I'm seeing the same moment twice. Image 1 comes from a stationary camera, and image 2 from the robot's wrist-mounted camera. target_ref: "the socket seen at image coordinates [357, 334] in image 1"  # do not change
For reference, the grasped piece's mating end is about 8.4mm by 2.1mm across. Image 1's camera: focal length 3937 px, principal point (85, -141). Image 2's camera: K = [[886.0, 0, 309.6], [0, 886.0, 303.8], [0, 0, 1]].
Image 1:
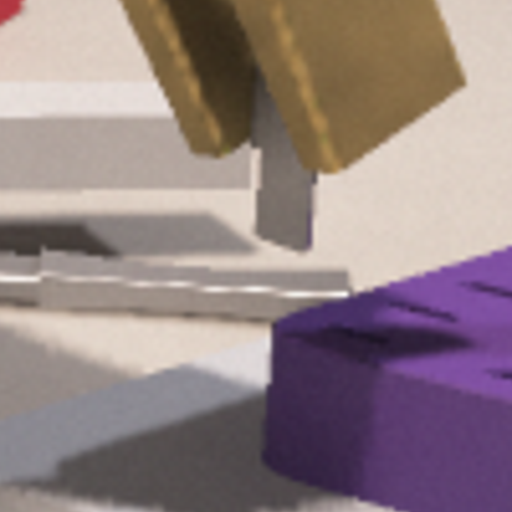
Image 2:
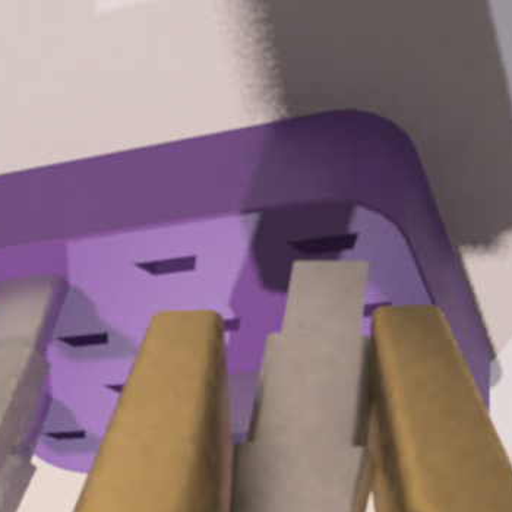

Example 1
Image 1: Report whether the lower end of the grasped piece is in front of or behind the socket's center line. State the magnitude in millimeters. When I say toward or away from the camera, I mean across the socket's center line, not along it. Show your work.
Image 1: tip at (286, 244), socket at (357, 334)
Image 2: tip at (332, 266), socket at (325, 245)
Let g be the gap along the axis, d the offset away from image 1's camera, and s the offset to the right in image 1
s ≈ -8.8 mm
In image 1 it looks 9.3 mm out along the axis: 0.96 g + 0.27 d = 9.3
In image 2 it looks 1.1 mm across the axis (right is positive): 0.85 d - 0.52 s = 1.1
Solving: g = 10.8 mm, d = -4.1 mm
Answer: in front, 4.1 mm

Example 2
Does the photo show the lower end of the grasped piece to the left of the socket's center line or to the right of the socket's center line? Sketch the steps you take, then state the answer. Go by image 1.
Tip at (286, 244), socket at (357, 334)
Gap along the axis ≈ 10.8 mm
Pushed straight in, it lands at (278, 337)
Its miss has a component of 78.1 px to the left
Scale that way ≈ 8.82 px/mm
Offset = 78.1 / 8.82 = 8.9 mm
Answer: left

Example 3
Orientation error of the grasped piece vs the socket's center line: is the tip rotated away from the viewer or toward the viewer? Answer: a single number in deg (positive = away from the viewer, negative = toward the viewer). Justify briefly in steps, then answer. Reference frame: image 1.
If it were straight, the grasped piece would be seen about 76° from end-on
It's seen about 76° from end-on
Its rear end leans 76 - 76 = 0°
Answer: 0

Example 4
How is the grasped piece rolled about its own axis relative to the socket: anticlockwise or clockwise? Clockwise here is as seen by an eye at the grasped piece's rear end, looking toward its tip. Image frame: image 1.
clockwise
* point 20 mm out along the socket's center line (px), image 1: (371, 163)
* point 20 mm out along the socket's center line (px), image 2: (305, 379)
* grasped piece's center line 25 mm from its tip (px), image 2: (302, 471)
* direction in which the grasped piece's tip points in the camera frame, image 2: [0.13, -0.81, 0.57]
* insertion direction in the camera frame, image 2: [0.13, -0.81, 0.57]
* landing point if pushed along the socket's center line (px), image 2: (342, 195)
